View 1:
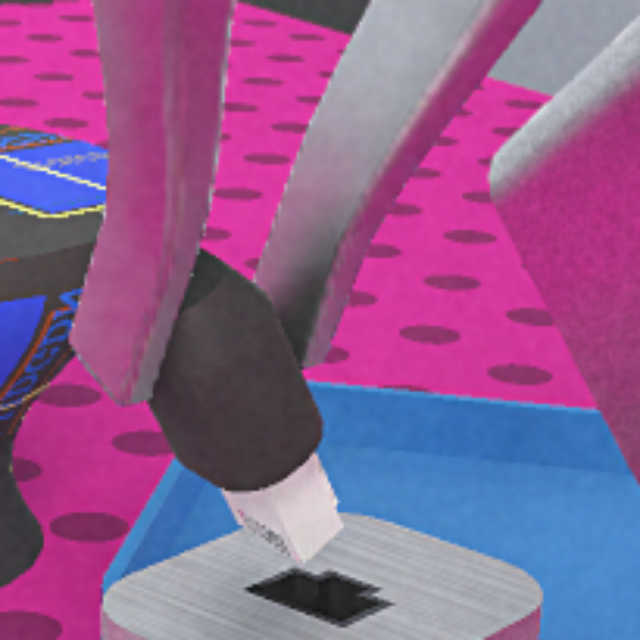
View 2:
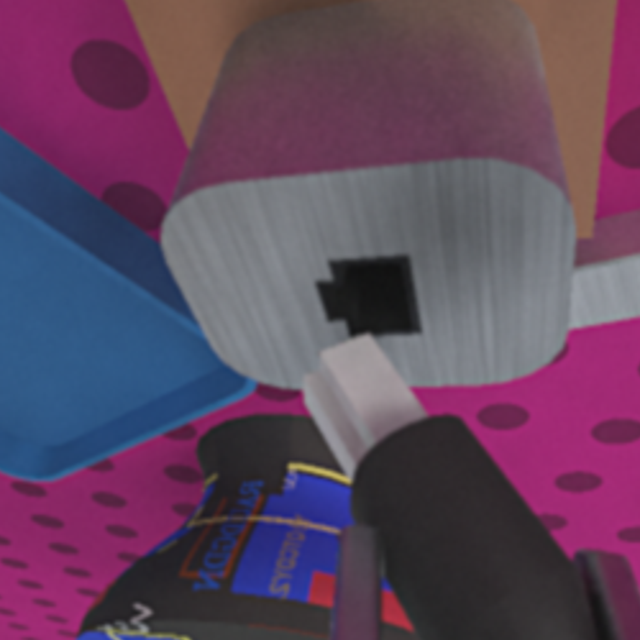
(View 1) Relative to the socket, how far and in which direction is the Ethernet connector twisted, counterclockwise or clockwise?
It's twisted 12.0° clockwise.
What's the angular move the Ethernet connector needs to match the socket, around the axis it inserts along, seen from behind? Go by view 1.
12.0 degrees counterclockwise
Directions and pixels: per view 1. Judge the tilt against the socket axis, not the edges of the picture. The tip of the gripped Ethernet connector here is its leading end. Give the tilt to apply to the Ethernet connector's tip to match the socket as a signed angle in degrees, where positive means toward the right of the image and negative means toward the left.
-20.0°
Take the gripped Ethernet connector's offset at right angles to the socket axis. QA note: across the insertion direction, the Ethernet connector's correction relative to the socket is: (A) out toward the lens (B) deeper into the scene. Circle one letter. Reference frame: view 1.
A
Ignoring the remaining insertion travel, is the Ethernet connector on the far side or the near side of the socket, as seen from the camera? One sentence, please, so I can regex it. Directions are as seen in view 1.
It is on the far side.
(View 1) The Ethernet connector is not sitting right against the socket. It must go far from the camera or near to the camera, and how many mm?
Near to the camera, by 9.4 mm.
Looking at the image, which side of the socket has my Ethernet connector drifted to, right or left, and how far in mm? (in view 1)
Left, 3.5 mm
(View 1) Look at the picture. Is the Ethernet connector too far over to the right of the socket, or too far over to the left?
left
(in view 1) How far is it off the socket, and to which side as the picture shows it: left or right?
3.5 mm to the left
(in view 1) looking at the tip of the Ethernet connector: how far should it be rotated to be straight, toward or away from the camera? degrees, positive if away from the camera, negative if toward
-25.6°
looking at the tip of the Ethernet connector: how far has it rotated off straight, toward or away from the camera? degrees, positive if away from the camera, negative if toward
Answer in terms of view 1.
+25.6°
